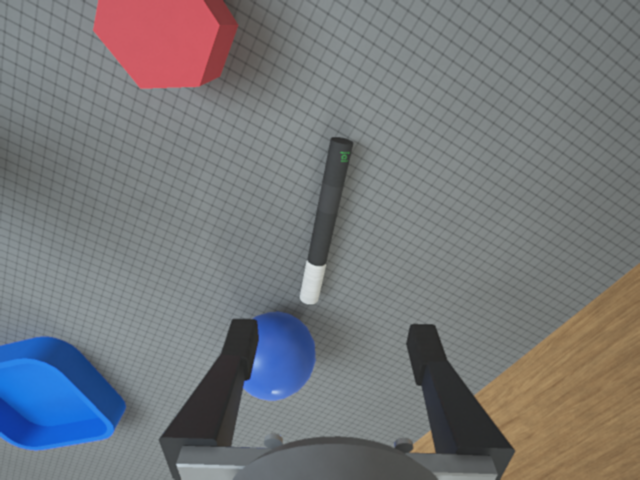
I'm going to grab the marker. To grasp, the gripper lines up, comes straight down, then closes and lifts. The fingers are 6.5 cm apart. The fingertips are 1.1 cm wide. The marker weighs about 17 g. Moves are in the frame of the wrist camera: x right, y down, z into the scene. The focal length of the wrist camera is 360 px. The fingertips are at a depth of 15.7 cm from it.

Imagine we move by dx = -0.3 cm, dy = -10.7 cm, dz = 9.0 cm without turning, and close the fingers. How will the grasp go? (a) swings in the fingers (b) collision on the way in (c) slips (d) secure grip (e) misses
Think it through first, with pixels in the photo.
Open fingertips: (276, 141) and (370, 143)
Their height above the table: 0.6 cm
Way in: clear.
The fingers overlap it by 1.0 cm from their tips.
Width at the pads: 1.5 cm
Once gripped, the pads press on it head-on.
Weight: about 17 g
Center of mass: (323, 229), 6.8 cm horizontally from the middle of where it's gripped
The pads can hold that.
Answer: d

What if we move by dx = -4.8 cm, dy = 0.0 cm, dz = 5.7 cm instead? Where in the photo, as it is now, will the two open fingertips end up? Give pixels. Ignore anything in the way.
(195, 305) and (304, 309)

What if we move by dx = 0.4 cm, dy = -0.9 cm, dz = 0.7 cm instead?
(269, 305) and (412, 309)

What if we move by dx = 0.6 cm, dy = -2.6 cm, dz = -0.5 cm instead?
(271, 271) and (424, 276)

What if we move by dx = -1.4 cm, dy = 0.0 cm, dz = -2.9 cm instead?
(205, 350) and (388, 355)
